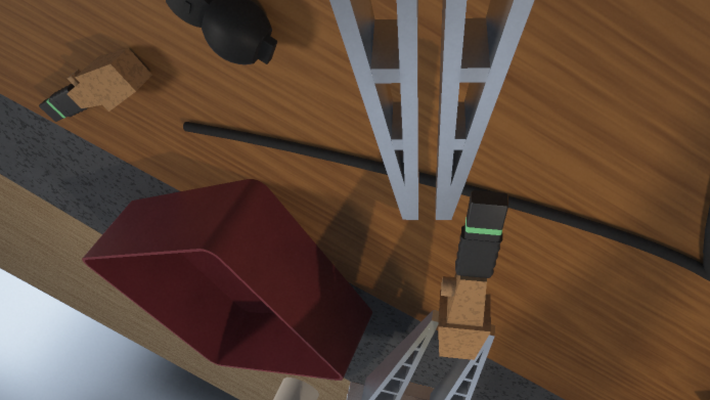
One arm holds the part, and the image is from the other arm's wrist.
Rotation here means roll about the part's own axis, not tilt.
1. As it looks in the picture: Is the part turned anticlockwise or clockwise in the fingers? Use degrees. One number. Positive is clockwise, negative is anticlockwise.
-3
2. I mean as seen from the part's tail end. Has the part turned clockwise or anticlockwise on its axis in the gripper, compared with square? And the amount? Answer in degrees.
3° clockwise
